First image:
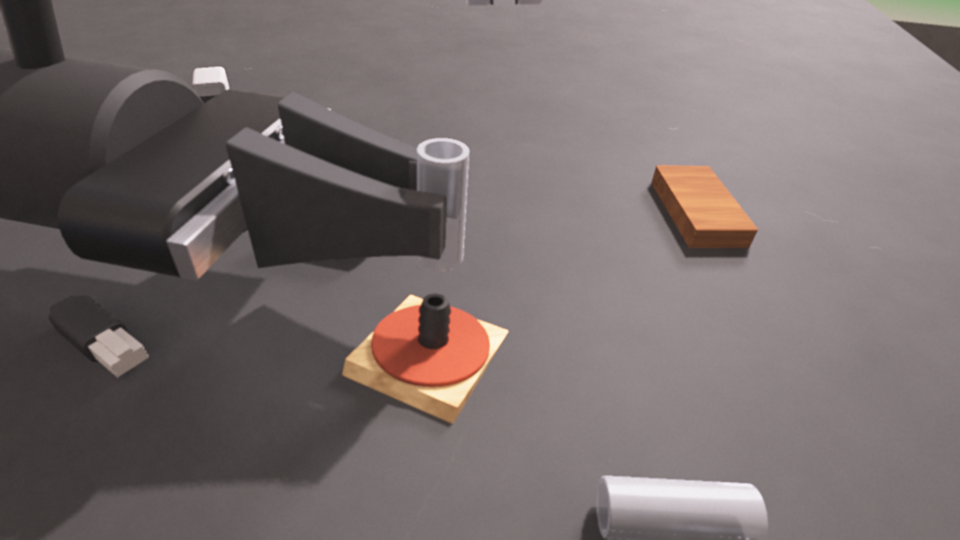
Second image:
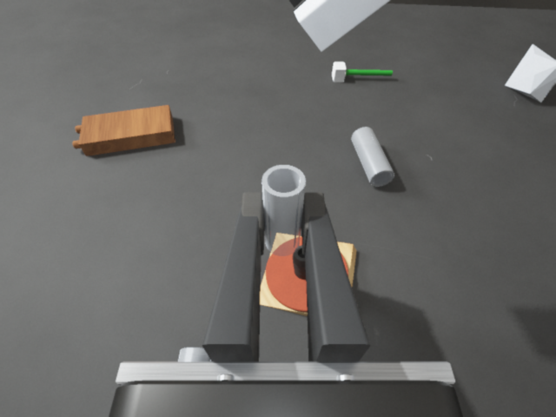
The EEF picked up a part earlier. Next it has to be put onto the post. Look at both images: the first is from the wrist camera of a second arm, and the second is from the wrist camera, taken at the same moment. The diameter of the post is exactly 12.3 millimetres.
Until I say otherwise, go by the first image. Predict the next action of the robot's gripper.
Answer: Tilt the part's back end 6 degrees farther from the camera, pivoting on its leading end. Move the part 1.0 mm left and 9.7 mm closer to the camera. Then guide it straight on.
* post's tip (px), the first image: (435, 301)
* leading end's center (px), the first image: (440, 257)
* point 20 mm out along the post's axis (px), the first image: (438, 255)
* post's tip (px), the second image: (303, 252)
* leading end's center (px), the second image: (282, 241)
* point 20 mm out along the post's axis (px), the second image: (301, 230)
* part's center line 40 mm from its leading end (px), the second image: (283, 186)
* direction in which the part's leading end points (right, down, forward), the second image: [0.00, 0.62, 0.79]
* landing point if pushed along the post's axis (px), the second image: (284, 255)
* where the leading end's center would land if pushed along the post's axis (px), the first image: (439, 286)
